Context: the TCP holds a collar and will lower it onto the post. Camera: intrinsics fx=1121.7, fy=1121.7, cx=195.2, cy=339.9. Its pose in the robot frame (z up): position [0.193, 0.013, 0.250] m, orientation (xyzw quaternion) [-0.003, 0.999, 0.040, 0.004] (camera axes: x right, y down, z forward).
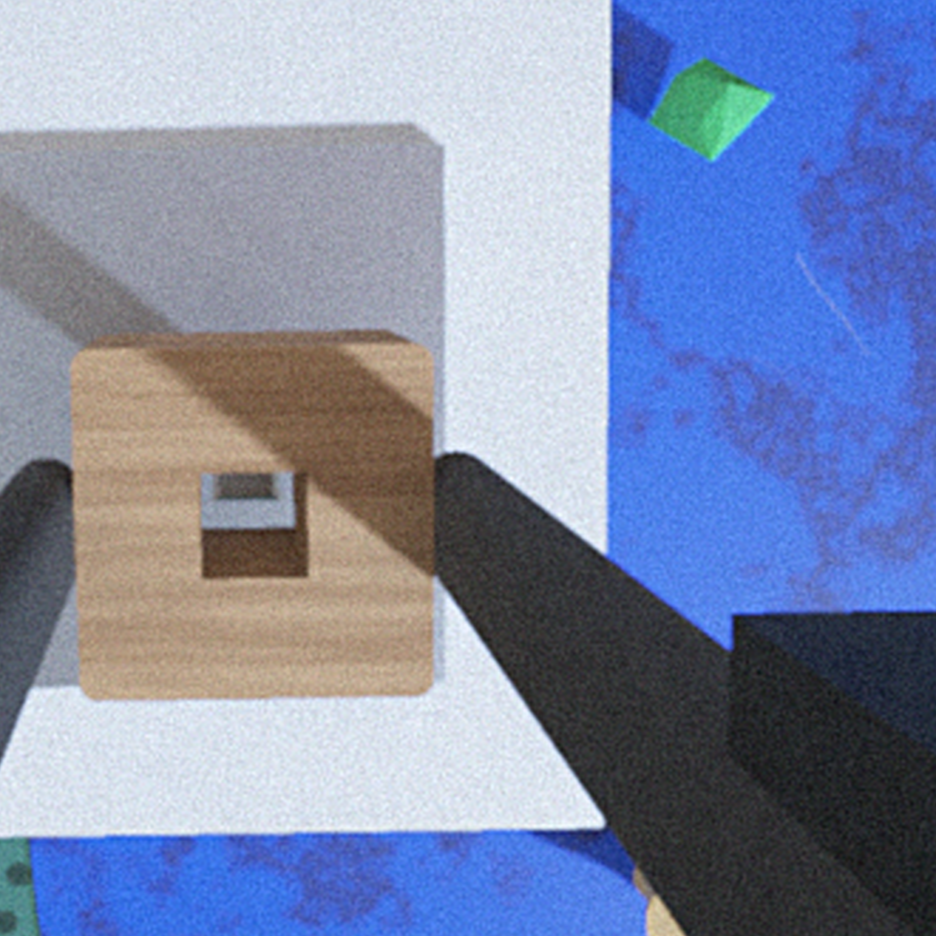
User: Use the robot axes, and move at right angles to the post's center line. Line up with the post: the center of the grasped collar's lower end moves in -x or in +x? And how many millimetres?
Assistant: 0 mm
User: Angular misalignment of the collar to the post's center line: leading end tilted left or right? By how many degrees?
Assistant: 0°
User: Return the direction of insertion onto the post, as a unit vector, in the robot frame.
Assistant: [0.00, 0.00, -1.00]
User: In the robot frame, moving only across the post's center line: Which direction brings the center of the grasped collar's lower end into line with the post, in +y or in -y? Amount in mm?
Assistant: 1 mm -y
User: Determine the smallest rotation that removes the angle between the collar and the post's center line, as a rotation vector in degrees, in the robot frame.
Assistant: [0, 0, 0]
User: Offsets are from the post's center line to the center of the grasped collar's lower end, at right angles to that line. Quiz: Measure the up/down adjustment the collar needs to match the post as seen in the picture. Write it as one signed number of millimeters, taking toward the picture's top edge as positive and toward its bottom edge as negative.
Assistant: +1 mm
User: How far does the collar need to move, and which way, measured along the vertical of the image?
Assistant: 1 mm toward the top
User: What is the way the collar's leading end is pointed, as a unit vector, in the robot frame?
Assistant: [0.00, 0.00, -1.00]
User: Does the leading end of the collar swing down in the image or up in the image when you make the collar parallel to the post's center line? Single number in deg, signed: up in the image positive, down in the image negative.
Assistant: 0
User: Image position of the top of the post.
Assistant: (246, 468)
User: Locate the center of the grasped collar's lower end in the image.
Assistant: (246, 482)
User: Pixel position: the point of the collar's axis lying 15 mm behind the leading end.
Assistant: (251, 510)
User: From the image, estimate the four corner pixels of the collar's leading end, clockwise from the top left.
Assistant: (91, 334), (397, 328), (399, 627), (99, 632)
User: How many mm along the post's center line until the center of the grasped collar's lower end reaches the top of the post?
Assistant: Hard to tell when looking along the axis: about 0 to 5 mm. A side view would help.
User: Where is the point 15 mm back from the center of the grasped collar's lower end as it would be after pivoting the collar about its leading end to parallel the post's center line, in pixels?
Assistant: (251, 510)
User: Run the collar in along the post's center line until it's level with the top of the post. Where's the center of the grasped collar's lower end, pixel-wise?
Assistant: (246, 478)
